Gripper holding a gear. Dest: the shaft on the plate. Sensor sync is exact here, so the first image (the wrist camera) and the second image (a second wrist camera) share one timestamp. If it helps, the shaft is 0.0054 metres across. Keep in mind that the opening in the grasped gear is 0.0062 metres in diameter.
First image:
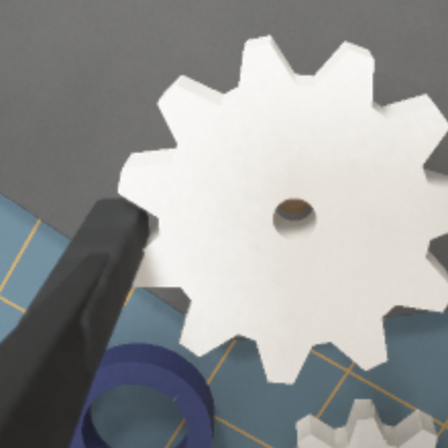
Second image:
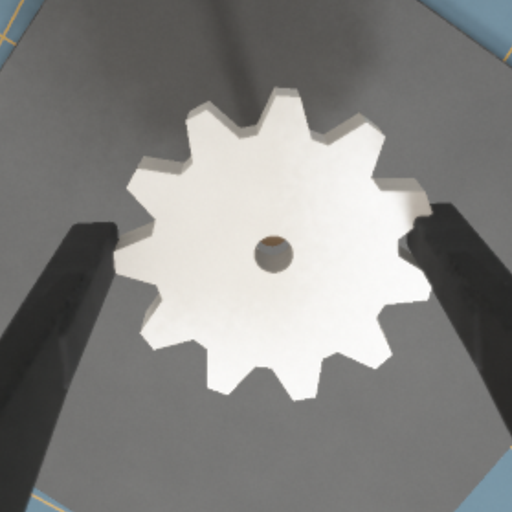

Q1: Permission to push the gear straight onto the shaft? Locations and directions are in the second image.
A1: Yes. It's lined up and straight, so slide it straight on.
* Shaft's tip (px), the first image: [293, 199]
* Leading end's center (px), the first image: [294, 201]
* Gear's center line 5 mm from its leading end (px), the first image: [294, 212]
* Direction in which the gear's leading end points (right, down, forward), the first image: [0.03, -0.18, 0.98]
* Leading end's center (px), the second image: [272, 237]
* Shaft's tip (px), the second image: [272, 233]
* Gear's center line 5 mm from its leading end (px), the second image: [273, 248]
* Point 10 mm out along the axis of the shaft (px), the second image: [274, 255]
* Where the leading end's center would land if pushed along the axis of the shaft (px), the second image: [271, 234]
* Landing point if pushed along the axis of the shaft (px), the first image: [293, 198]
